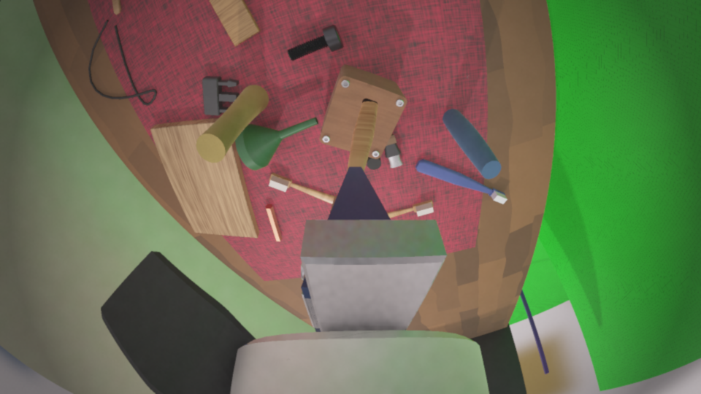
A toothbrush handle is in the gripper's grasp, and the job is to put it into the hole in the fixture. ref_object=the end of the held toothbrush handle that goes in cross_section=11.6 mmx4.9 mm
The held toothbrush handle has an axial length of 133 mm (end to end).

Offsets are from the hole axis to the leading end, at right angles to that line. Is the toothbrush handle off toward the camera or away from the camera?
toward the camera

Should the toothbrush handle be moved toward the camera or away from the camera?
away from the camera

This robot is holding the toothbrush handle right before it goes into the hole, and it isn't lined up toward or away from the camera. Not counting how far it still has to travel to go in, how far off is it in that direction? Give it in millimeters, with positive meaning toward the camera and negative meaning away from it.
+3 mm

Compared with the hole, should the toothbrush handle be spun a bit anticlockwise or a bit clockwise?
clockwise

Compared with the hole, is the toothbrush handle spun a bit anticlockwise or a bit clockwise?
anticlockwise

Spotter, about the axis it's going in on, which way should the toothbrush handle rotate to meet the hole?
Clockwise

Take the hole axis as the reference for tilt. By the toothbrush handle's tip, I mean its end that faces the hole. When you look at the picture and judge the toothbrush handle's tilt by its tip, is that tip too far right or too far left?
The tip is too far right.

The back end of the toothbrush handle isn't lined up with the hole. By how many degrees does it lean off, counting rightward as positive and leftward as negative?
-8°
